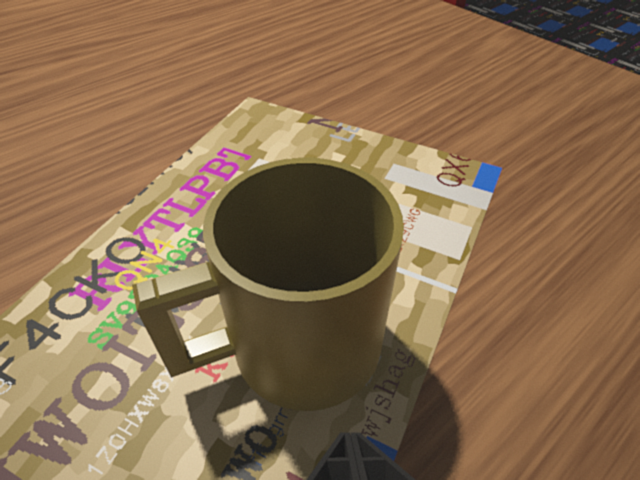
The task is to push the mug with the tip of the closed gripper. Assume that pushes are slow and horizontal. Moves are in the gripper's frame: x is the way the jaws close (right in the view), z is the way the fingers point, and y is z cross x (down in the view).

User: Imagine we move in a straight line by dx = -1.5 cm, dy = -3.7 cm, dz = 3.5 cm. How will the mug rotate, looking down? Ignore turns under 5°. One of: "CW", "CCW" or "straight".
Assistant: straight

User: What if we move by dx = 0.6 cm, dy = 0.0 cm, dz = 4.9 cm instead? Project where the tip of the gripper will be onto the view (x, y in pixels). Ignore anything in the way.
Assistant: (356, 389)
